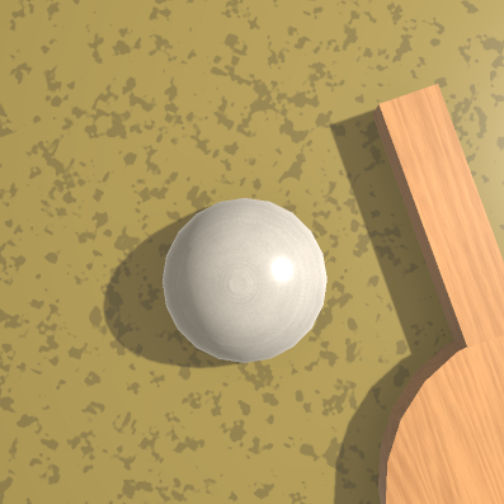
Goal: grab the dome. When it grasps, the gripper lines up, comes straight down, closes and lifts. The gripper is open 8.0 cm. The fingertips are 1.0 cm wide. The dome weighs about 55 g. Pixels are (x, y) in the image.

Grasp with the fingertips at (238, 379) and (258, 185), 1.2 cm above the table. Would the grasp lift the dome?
Yes
